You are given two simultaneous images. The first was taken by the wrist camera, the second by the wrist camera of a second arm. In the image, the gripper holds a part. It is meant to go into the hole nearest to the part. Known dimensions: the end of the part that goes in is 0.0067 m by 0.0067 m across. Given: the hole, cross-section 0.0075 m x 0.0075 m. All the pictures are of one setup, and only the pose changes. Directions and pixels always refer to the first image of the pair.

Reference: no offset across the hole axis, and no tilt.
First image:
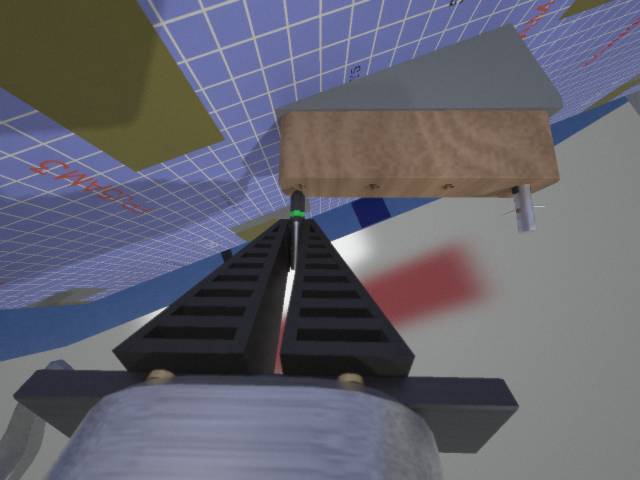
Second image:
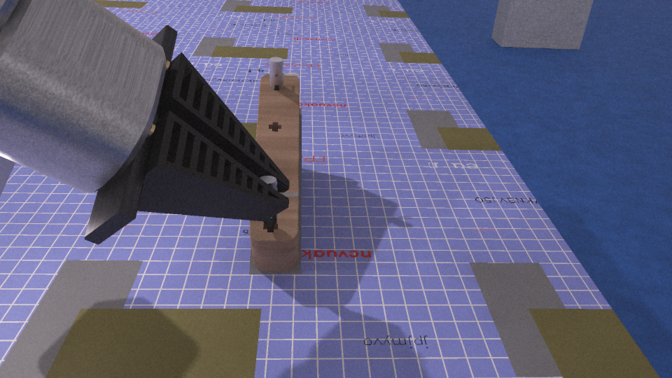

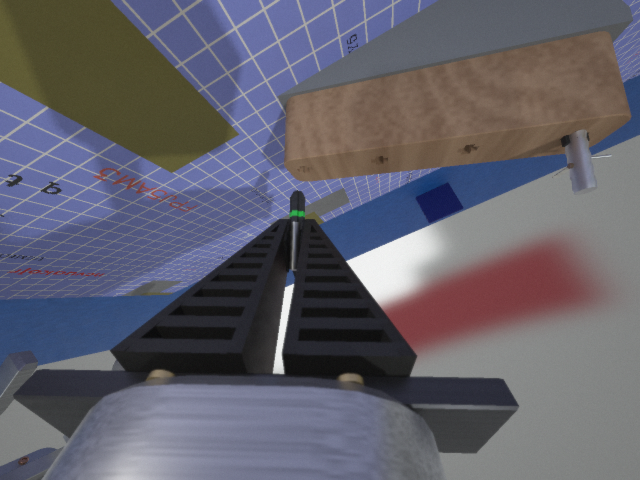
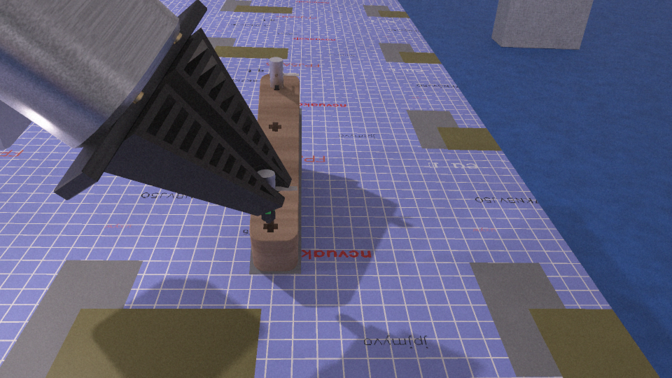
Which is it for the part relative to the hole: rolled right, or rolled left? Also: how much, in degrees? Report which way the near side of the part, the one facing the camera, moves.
Left, 3°

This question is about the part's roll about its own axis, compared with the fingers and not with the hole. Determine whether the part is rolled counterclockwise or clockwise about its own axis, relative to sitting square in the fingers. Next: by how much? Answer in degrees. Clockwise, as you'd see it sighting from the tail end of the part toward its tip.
Counterclockwise, 18°

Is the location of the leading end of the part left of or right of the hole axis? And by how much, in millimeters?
Left, 3.3 mm

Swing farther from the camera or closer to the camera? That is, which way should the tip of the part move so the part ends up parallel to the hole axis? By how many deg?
0°
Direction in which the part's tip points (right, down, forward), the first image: [0.01, -0.98, 0.19]

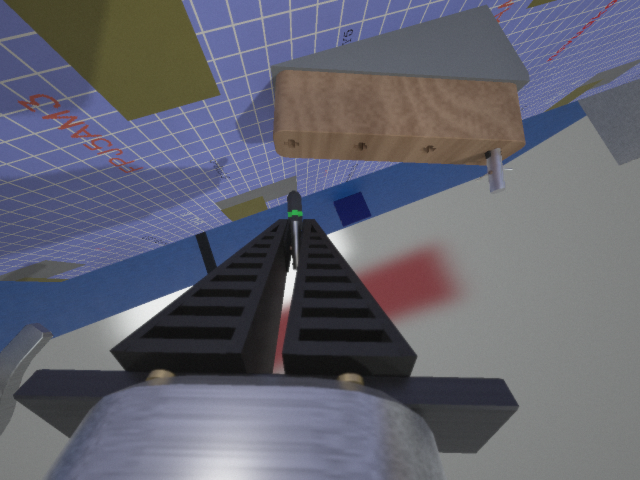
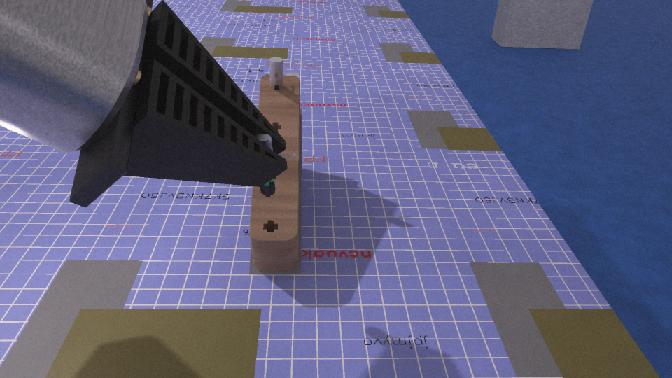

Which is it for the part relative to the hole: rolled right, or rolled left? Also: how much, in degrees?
0°

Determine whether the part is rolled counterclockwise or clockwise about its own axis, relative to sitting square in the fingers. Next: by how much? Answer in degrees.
Clockwise, 4°

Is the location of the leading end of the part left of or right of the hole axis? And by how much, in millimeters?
Right, 2.0 mm

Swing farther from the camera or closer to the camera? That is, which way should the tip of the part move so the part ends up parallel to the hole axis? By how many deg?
Closer, 3°
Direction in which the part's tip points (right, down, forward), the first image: [-0.07, -0.97, 0.23]

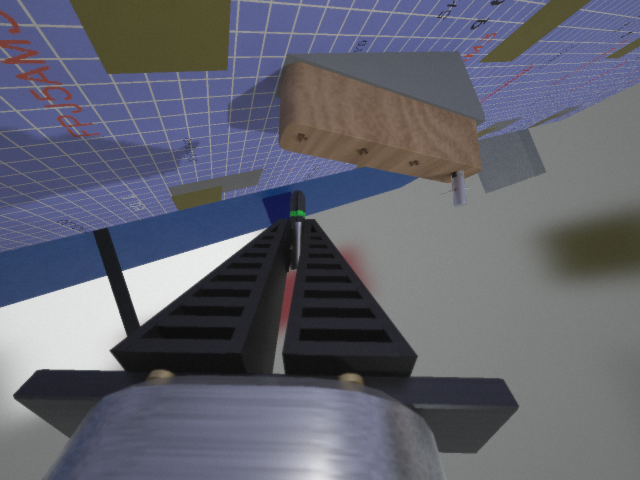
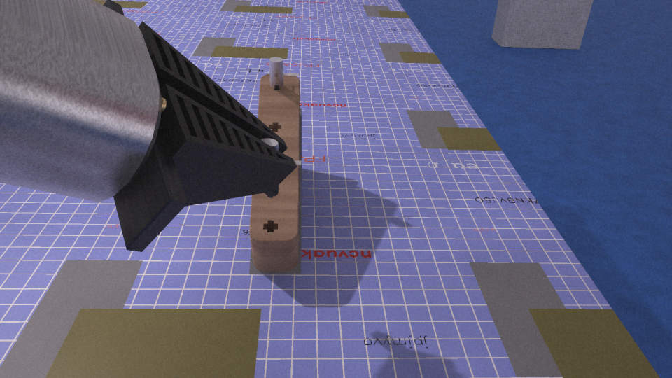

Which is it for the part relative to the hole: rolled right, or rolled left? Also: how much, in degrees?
Right, 6°

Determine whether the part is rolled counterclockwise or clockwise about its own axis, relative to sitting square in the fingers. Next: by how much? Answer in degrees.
Clockwise, 28°

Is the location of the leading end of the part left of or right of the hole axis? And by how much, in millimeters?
0.0 mm

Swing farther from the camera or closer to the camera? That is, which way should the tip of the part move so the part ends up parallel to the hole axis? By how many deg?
0°
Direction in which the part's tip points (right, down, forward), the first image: [0.01, -0.98, 0.19]

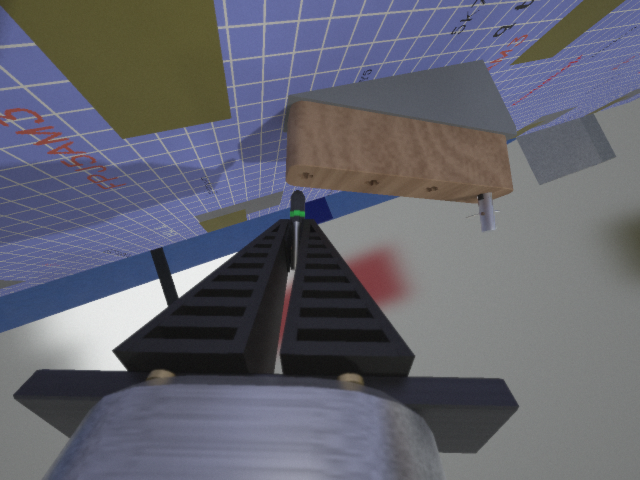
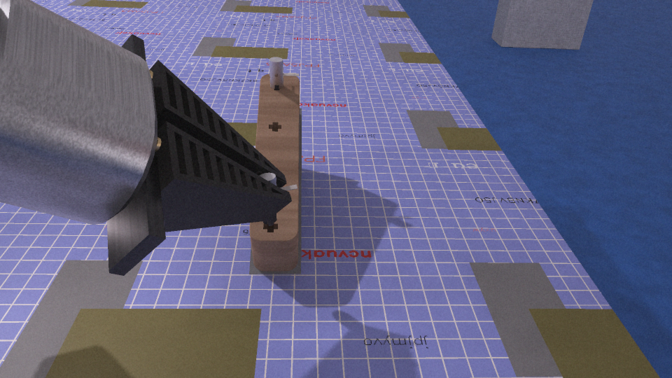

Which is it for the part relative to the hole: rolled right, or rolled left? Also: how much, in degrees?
Left, 15°

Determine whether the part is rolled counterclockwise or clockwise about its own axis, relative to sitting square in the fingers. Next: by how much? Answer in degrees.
Counterclockwise, 1°

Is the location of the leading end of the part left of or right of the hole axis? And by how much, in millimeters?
Left, 3.2 mm

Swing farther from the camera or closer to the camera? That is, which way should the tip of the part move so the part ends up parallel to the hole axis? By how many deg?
0°
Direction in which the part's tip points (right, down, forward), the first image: [0.01, -0.98, 0.19]
